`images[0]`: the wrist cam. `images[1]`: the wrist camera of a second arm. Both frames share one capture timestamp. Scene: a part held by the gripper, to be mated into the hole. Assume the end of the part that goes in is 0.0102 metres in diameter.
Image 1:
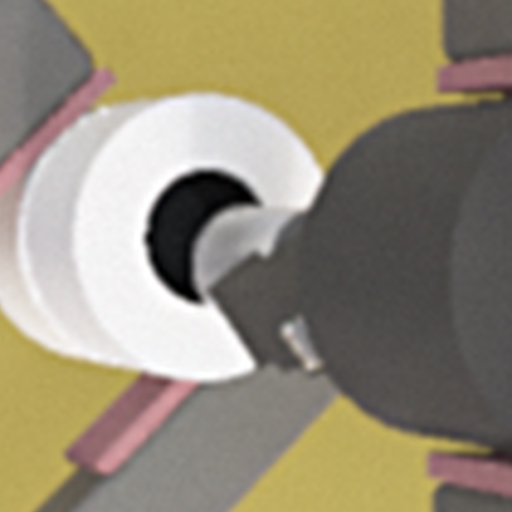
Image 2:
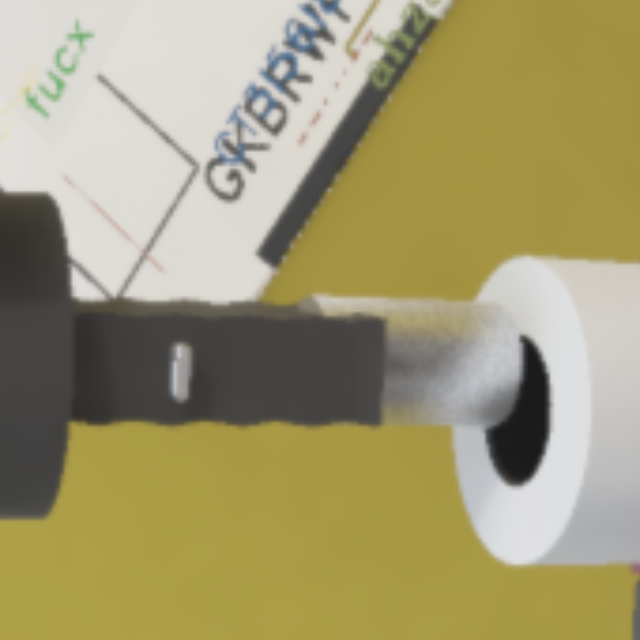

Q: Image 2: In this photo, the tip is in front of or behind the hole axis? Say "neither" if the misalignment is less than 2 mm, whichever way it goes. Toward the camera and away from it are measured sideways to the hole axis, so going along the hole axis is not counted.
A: neither
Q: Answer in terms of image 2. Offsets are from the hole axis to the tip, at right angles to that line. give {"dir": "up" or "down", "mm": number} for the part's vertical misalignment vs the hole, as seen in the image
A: {"dir": "up", "mm": 3.7}
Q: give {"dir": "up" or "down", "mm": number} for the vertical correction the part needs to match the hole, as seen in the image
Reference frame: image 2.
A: {"dir": "down", "mm": 3.7}
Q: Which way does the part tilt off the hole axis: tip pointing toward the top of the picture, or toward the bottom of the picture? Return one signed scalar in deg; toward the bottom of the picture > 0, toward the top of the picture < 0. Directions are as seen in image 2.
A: -0.8
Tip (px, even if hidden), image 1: [244, 265]
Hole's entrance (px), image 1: [207, 237]
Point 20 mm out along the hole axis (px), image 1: [301, 241]
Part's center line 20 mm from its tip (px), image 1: [342, 268]
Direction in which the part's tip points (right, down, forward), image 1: [-0.23, -0.03, 0.97]
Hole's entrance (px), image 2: [516, 410]
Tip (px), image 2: [495, 364]
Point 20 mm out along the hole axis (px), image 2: [285, 405]
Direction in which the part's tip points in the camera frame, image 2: [0.96, 0.01, 0.27]
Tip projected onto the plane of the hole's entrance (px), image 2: [515, 364]
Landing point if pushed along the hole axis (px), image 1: [236, 264]
